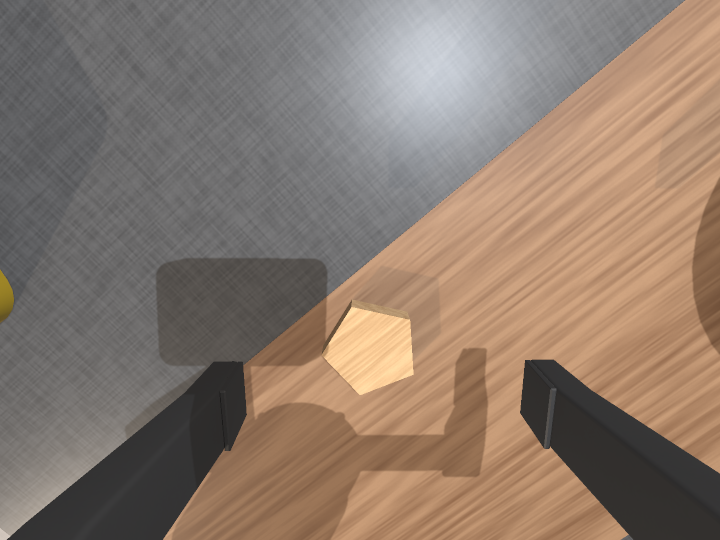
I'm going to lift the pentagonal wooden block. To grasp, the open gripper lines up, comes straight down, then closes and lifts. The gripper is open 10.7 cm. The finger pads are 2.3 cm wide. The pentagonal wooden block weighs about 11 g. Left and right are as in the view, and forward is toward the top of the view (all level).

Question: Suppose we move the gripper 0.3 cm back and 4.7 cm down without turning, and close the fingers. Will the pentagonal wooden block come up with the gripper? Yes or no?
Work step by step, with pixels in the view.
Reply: Open fingertips: (269, 346) and (484, 345)
Their height above the table: 0.9 cm
Way in: clear.
The fingers overlap it by 0.3 cm from their tips.
Width at the pads: 4.5 cm
Once gripped, the pads press on it head-on.
Weight: about 11 g
Center of mass: (370, 346), 0.1 cm horizontally from the middle of where it's gripped
The pads can hold that.
Answer: Yes
